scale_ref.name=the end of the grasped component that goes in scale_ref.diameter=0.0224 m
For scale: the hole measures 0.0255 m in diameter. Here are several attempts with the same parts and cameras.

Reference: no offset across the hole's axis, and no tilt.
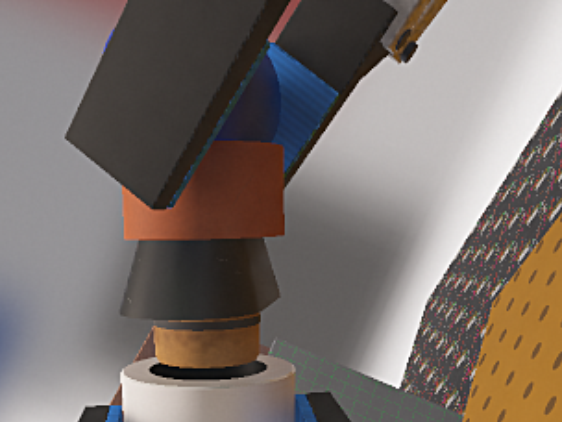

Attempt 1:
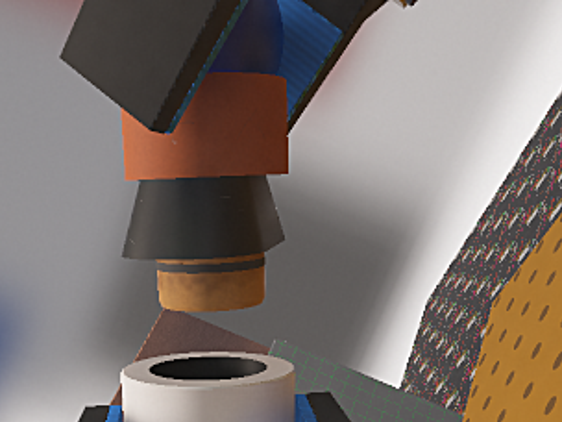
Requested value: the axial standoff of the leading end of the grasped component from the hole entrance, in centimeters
1.4

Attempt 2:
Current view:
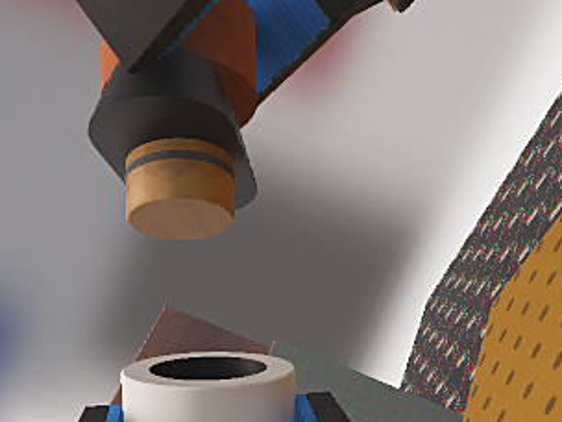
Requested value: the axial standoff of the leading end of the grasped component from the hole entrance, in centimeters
3.0

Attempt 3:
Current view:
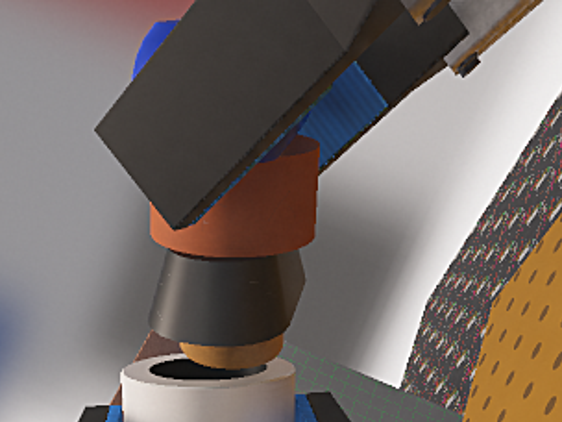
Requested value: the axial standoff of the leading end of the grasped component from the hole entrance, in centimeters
0.4
